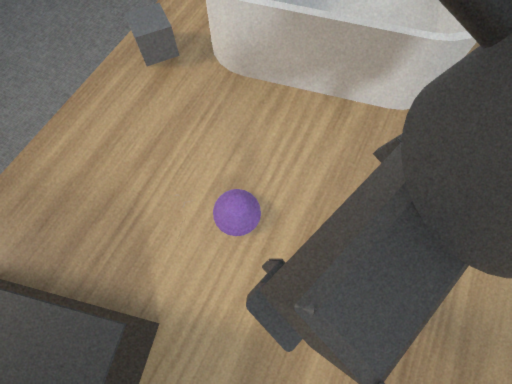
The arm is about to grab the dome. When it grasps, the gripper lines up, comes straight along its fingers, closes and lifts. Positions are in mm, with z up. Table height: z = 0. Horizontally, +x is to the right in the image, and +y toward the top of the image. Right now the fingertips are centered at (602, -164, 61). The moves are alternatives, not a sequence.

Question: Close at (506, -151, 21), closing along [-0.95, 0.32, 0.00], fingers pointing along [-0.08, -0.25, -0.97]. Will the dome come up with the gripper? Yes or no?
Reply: No

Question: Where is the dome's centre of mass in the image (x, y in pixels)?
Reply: (236, 209)

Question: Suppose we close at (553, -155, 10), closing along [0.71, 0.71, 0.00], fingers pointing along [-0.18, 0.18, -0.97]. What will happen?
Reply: It slips out as the fingers close.
